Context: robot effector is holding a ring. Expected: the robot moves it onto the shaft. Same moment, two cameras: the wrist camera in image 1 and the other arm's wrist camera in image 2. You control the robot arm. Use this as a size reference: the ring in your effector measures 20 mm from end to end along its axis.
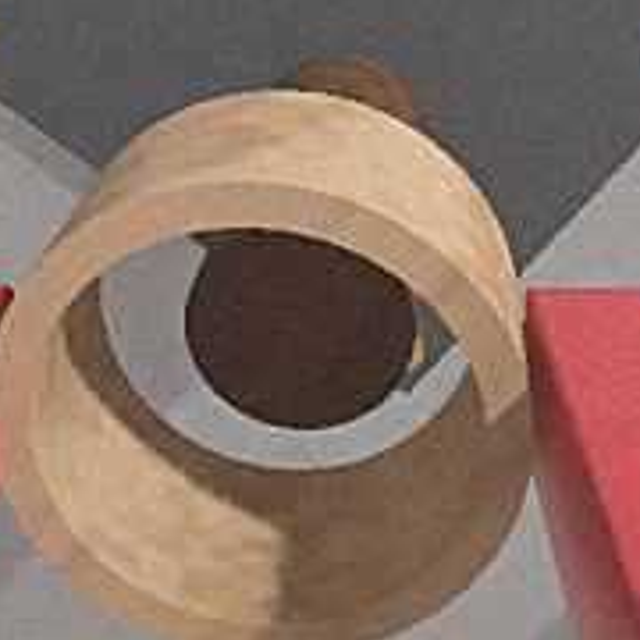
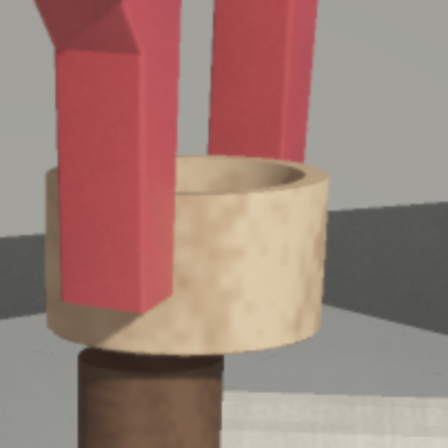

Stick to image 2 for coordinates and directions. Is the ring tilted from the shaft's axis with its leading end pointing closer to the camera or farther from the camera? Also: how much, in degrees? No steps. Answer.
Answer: 0 degrees
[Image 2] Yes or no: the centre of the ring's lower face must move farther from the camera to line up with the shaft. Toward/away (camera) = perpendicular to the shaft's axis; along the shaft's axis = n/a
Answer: Yes
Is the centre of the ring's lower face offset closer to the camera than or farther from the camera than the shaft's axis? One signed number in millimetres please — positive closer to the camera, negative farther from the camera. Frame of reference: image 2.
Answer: +1.3
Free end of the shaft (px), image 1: [299, 329]
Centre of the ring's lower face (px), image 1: [288, 307]
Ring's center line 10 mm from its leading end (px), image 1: [273, 368]
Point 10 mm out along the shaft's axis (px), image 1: [286, 389]
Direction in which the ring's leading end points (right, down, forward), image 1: [0.07, -0.37, 0.93]
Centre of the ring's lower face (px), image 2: [182, 324]
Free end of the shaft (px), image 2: [150, 355]
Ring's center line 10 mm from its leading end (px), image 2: [184, 248]
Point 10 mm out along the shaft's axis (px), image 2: [152, 281]
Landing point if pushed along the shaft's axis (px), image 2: [181, 357]
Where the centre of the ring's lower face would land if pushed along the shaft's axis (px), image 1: [294, 283]
